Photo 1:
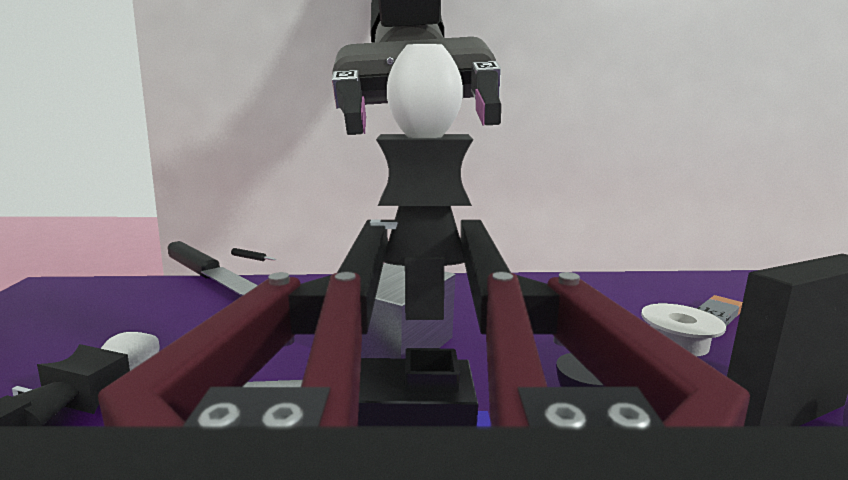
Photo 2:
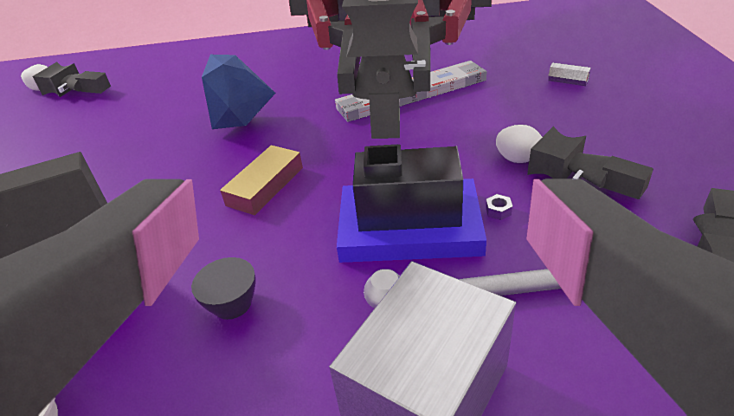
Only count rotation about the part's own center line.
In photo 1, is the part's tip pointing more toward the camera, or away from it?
away
